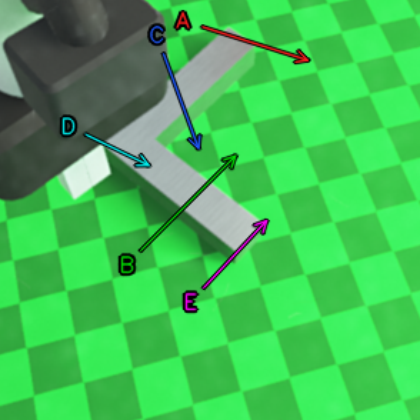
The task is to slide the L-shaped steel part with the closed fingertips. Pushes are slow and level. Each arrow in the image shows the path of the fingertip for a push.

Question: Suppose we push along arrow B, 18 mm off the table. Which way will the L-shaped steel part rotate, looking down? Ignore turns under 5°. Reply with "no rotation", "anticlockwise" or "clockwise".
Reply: anticlockwise
